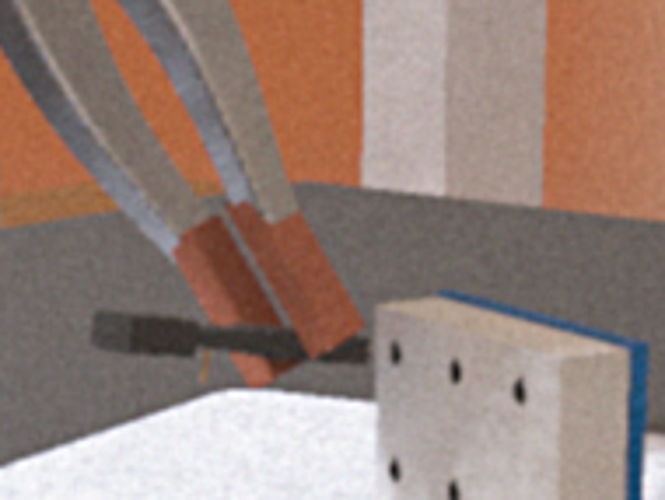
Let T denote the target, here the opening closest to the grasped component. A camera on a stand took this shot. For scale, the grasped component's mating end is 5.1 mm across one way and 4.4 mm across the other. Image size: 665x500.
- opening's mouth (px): x=395, y=353
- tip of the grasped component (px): x=373, y=349
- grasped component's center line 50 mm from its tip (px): x=203, y=337
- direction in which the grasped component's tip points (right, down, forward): [0.75, -0.04, 0.66]
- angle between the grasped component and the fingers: 65°
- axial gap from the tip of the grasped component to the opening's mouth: 1 mm
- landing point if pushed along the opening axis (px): x=378, y=348
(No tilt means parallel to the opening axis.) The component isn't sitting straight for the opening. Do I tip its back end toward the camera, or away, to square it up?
Away
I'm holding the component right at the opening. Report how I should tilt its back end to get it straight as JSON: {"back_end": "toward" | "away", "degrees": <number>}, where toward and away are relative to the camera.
{"back_end": "away", "degrees": 14}
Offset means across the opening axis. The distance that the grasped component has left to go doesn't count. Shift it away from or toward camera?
Toward
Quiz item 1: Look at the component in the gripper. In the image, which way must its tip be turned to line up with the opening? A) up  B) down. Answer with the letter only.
A
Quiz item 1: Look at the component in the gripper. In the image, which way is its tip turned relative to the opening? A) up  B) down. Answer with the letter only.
B
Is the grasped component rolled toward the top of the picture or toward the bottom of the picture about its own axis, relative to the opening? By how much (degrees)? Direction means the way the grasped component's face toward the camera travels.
Unclear from this view: probably between 31° up and 38° down. I'd look again from closer, or from another side.
